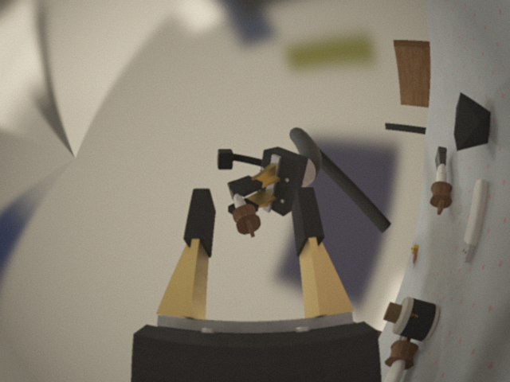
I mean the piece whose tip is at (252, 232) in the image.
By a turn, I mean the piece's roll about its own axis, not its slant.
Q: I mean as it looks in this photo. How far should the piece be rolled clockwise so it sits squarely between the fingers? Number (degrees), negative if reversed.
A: 19

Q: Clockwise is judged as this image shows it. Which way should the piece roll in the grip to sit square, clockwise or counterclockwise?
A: clockwise
